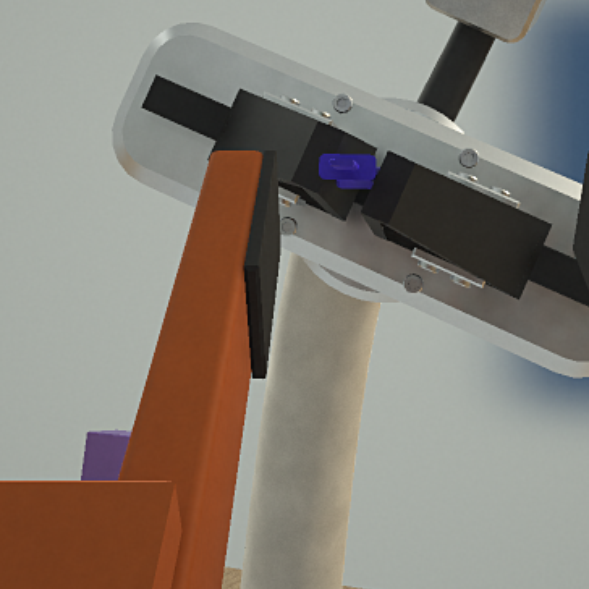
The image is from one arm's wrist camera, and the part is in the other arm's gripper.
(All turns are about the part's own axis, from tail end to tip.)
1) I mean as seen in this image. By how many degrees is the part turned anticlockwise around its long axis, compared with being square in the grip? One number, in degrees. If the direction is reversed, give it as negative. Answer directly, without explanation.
+22

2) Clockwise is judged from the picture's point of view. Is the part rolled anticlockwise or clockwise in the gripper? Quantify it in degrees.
22 degrees anticlockwise

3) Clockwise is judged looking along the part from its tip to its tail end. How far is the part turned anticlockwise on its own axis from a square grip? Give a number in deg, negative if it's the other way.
+22
